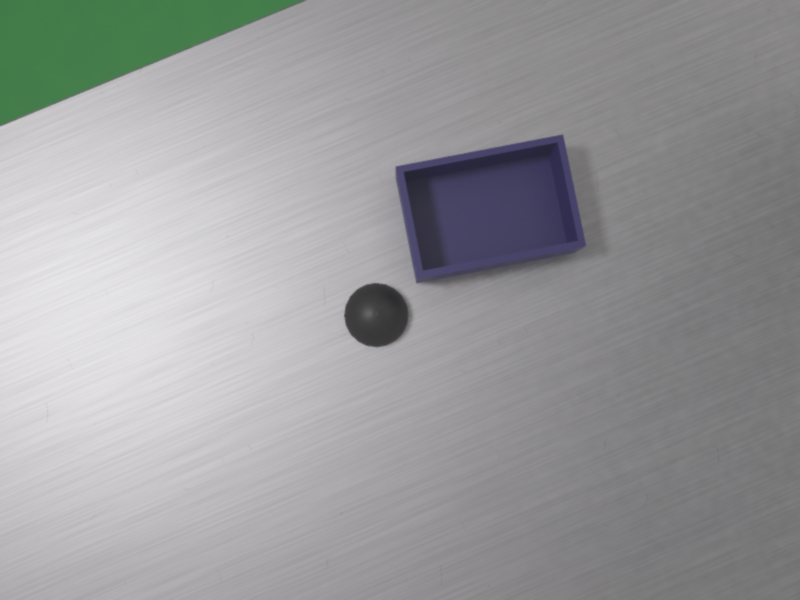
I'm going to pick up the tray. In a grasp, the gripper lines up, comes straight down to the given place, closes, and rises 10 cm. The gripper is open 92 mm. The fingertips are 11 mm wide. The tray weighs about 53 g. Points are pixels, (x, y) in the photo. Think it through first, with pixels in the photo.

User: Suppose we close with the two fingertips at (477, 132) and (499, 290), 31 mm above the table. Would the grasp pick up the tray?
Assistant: Way in: clear.
The fingers overlap it by 4 mm from their tips.
Width at the pads: 66 mm
Once gripped, the pads press on it head-on.
Weight: about 53 g
Center of mass: (486, 212), 3 mm horizontally from the middle of where it's gripped
The pads can hold that.
Answer: Yes.
